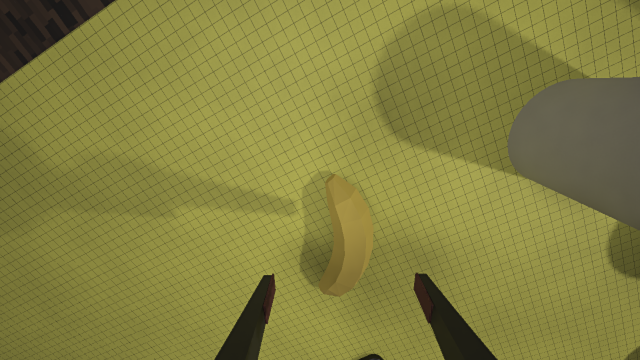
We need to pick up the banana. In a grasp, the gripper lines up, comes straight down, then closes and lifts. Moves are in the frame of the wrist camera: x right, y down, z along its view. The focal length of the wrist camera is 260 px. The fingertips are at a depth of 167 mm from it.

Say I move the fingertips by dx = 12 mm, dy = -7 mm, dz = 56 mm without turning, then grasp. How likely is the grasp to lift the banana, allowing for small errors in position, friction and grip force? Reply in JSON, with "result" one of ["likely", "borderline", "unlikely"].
{"result": "borderline"}

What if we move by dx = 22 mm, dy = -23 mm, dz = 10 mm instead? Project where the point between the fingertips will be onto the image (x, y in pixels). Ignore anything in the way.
(374, 241)

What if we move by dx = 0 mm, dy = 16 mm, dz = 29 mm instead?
(340, 286)
